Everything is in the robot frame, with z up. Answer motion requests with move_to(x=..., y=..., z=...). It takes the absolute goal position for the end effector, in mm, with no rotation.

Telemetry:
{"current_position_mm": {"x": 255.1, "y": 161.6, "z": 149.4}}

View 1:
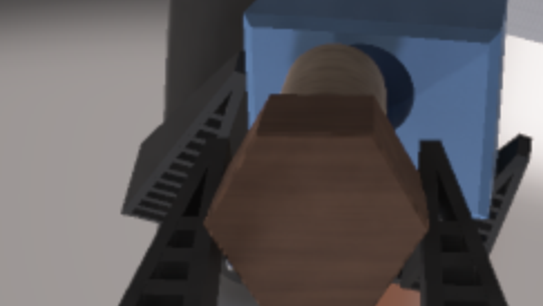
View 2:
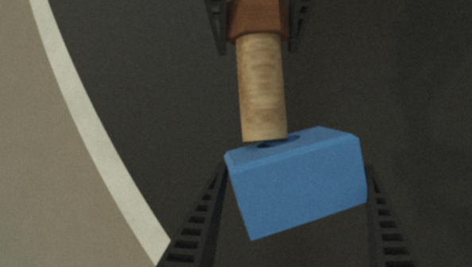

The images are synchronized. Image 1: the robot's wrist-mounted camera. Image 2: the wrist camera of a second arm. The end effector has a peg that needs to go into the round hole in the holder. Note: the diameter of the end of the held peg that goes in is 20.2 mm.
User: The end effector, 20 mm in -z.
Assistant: move_to(x=255.1, y=161.6, z=129.4)
